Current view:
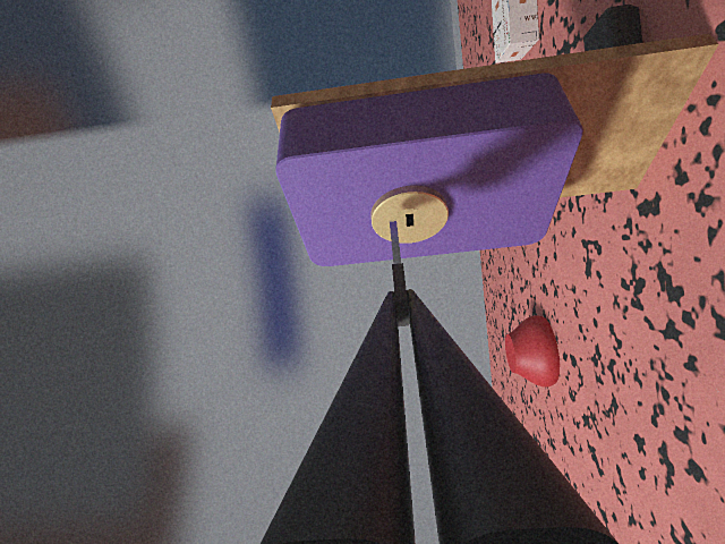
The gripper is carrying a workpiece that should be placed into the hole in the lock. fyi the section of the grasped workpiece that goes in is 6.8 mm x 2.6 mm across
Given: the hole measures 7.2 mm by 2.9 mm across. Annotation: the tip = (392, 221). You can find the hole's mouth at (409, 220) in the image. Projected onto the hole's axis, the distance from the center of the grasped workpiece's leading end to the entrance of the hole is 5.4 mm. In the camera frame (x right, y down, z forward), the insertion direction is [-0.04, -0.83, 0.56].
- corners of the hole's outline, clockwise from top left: (405, 214), (413, 213), (414, 225), (406, 226)
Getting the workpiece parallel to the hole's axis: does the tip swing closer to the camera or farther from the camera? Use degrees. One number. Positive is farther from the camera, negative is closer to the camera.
0
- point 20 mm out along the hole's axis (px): (415, 263)
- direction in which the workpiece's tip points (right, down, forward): [-0.04, -0.83, 0.56]
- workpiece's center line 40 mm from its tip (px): (403, 319)
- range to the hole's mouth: 16.3 cm
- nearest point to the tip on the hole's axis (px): (411, 231)
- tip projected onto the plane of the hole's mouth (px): (391, 210)
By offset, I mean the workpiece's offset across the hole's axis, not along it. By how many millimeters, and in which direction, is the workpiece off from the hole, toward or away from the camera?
7 mm toward the camera
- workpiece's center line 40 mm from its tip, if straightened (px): (403, 319)
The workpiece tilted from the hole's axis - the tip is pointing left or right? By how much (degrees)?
0°
